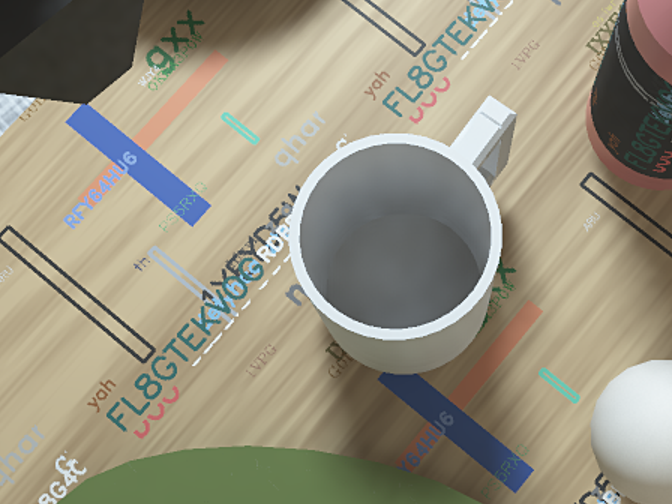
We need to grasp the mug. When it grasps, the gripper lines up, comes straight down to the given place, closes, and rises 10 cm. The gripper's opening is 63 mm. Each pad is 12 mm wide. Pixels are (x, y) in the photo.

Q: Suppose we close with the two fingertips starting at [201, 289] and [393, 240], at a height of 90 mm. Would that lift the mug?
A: No
